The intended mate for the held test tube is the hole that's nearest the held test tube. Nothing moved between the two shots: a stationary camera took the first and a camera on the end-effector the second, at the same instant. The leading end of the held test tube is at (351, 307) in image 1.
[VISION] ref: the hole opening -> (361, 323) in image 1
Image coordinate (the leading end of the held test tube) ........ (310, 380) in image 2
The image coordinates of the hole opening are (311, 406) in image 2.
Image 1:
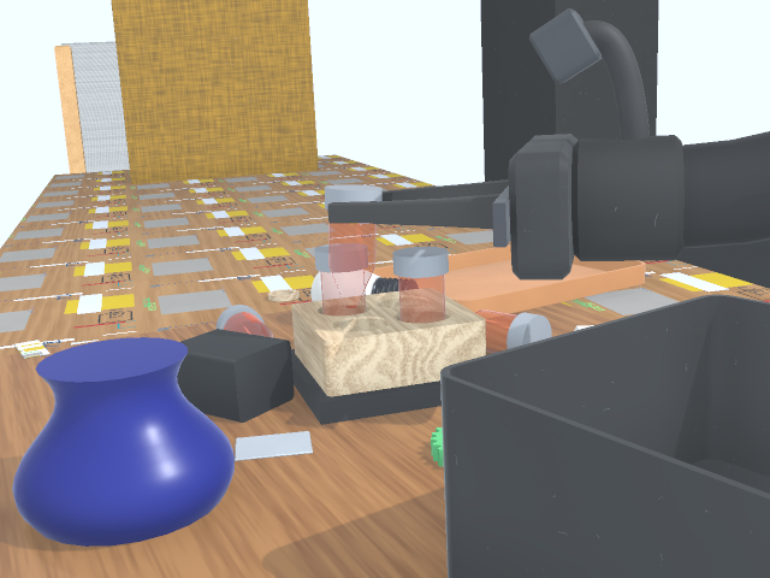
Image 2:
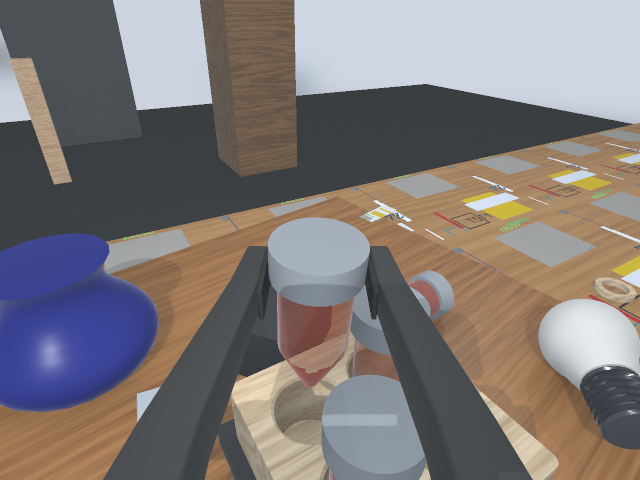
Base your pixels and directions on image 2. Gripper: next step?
Tilt the held test tube's top 2° to the left and 4° away from the viewer, pivoting on its tip. Shift the held test tube 5 mm toward the viewer. Then guide it straight in.
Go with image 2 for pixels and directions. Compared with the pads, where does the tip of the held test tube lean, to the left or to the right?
left
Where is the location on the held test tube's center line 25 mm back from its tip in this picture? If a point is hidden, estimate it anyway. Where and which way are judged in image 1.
(352, 261)
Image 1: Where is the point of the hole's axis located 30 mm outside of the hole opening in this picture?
(358, 269)
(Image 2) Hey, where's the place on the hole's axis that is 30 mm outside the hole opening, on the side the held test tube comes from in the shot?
(311, 351)
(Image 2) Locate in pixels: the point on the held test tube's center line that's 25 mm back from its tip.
(313, 335)
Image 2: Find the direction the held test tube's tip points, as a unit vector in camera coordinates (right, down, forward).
[-0.05, 0.83, 0.56]
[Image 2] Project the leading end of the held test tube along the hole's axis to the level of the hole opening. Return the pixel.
(310, 395)
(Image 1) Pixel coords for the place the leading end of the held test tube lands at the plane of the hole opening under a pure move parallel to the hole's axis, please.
(352, 323)
